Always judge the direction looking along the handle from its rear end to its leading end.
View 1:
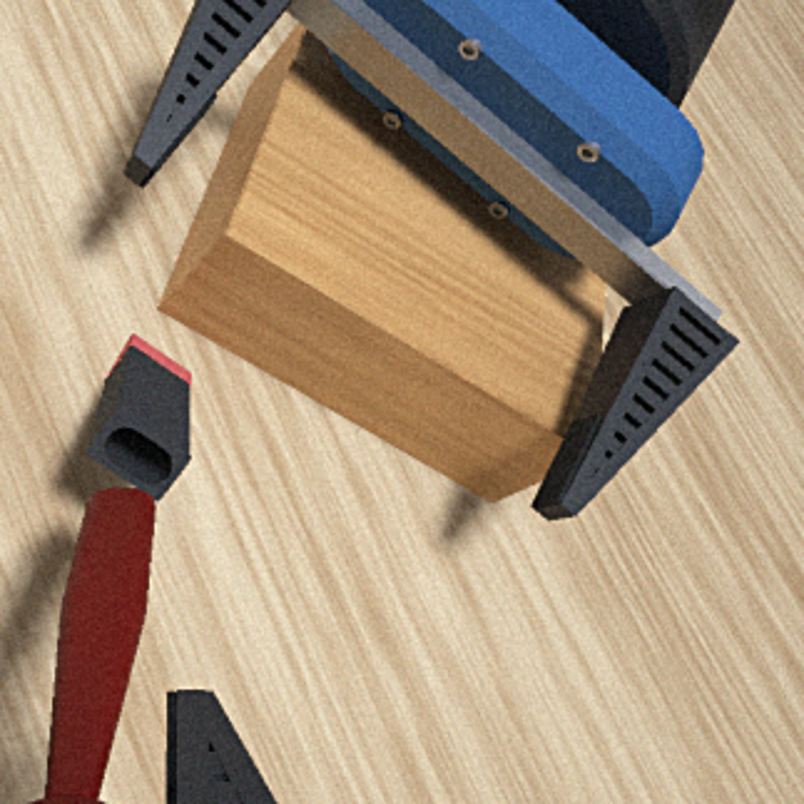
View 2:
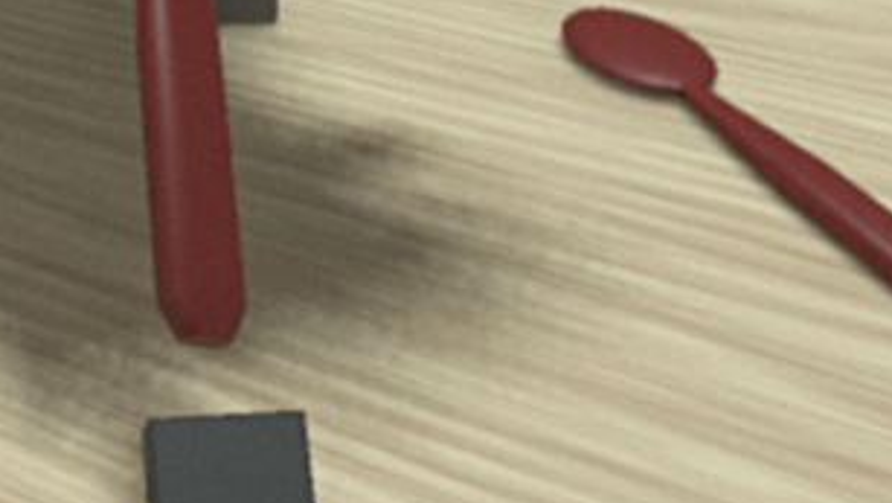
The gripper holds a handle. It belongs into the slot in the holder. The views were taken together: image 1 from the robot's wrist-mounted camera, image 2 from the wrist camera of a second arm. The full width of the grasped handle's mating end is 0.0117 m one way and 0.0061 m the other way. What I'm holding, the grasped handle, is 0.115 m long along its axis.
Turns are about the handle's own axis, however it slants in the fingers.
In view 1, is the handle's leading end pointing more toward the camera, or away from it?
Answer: Away
